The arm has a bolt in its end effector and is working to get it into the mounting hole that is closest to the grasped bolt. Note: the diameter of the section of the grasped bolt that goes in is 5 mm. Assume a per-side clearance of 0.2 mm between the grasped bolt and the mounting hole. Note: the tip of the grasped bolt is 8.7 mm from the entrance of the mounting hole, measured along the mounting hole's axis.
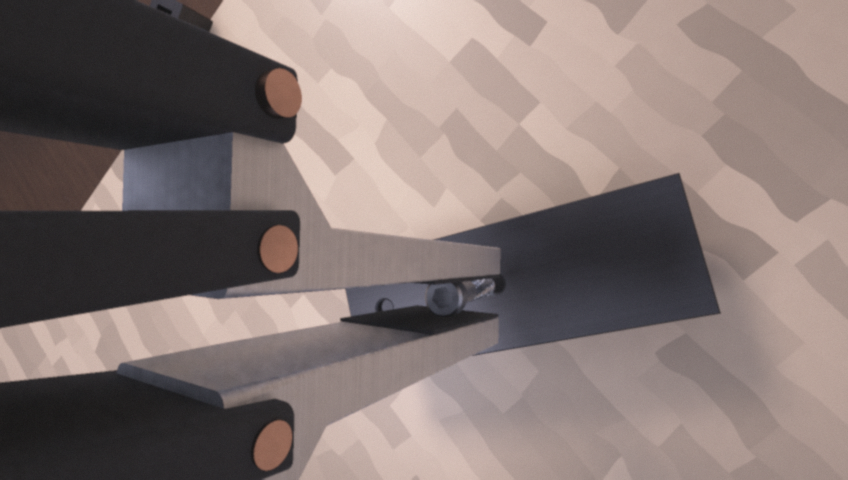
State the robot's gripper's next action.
It's lined up and straight, so push it straight in.
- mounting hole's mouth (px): (494, 284)
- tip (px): (485, 285)
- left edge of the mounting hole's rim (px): (485, 283)
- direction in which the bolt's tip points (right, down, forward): [0.38, 0.02, 0.93]
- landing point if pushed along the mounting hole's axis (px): (493, 283)
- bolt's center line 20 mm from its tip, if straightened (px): (462, 292)
